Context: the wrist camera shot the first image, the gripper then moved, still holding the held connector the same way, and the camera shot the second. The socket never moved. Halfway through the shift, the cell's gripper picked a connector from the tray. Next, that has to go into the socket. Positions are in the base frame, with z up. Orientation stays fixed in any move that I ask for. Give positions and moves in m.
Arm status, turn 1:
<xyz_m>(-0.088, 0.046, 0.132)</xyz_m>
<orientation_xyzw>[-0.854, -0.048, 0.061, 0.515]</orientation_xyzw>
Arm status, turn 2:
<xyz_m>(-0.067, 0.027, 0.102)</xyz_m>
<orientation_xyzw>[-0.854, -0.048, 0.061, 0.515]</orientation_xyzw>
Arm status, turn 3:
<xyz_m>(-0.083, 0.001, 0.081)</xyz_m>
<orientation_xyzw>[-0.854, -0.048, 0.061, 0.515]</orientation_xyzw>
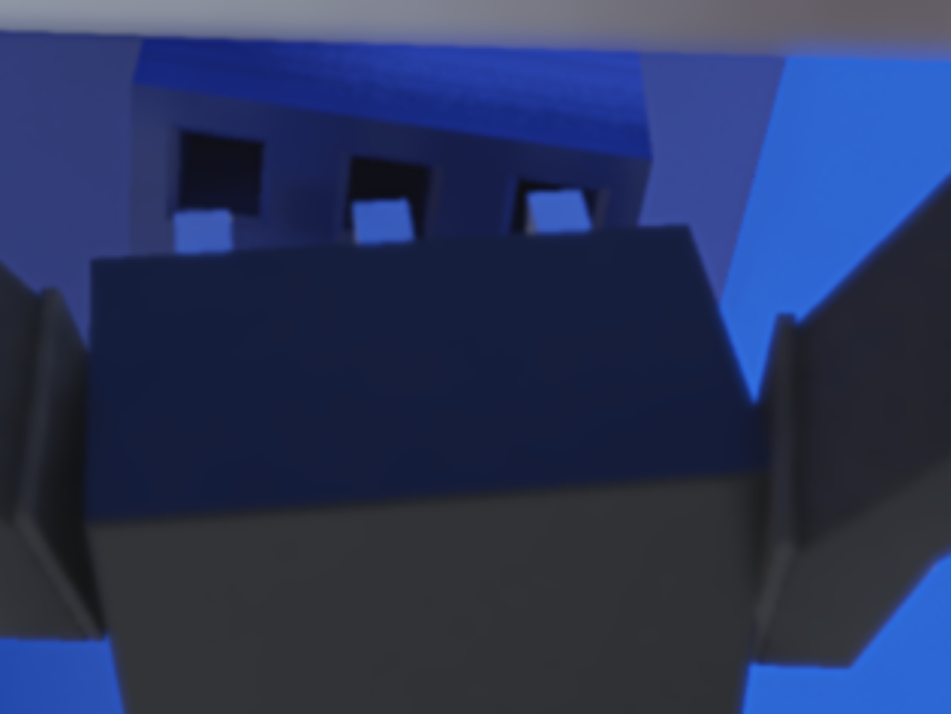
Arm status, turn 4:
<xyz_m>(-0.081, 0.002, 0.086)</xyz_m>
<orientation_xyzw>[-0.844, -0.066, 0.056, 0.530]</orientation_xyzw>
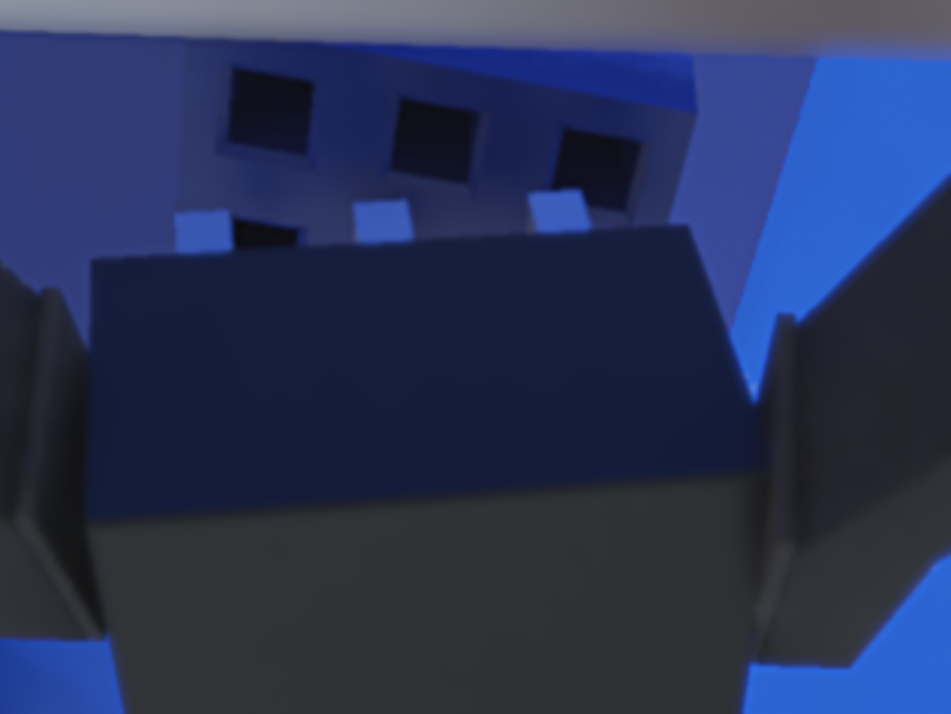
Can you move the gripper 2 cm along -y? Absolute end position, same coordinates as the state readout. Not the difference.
(-0.081, -0.018, 0.086)
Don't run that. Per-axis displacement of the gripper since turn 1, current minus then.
(0.007, -0.044, -0.046)
